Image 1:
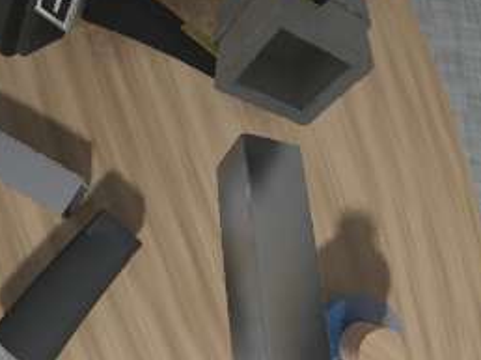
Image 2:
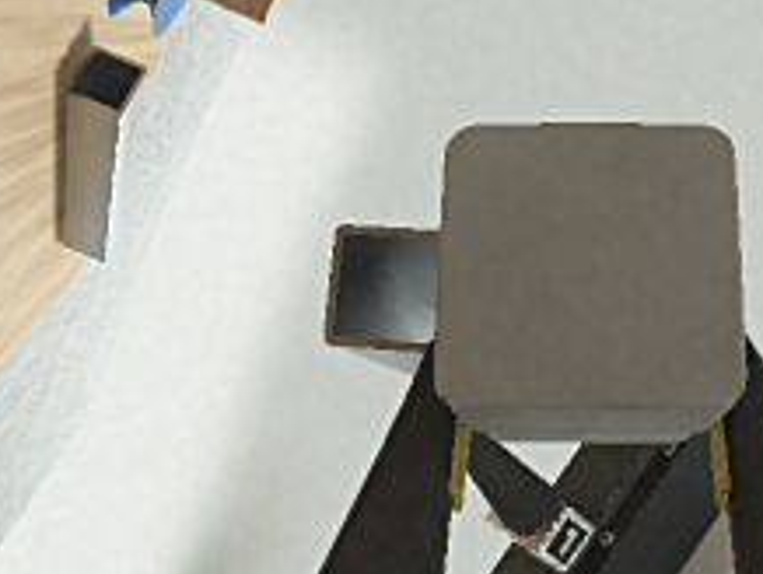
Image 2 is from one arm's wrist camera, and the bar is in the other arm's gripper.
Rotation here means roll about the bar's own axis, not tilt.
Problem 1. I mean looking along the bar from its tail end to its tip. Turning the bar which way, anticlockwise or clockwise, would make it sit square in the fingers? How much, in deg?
31 degrees anticlockwise
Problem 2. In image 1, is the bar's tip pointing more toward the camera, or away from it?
Away
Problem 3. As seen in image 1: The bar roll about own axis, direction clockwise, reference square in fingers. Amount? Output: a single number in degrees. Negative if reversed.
31
